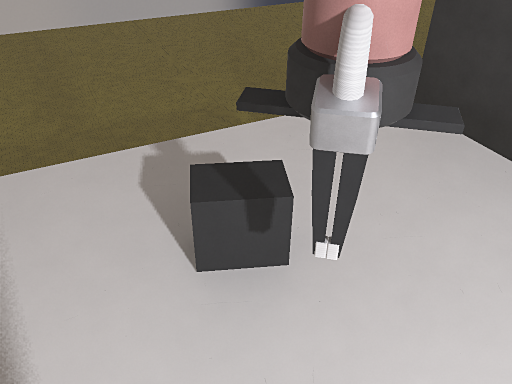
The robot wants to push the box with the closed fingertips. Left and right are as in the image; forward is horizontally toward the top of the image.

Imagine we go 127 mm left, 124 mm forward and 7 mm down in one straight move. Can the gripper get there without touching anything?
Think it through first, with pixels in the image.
Path of the gripper's tip: (326, 254) to (179, 170)
Height above the table: 104 mm to 98 mm
Nothing is in the way.
Answer: Yes
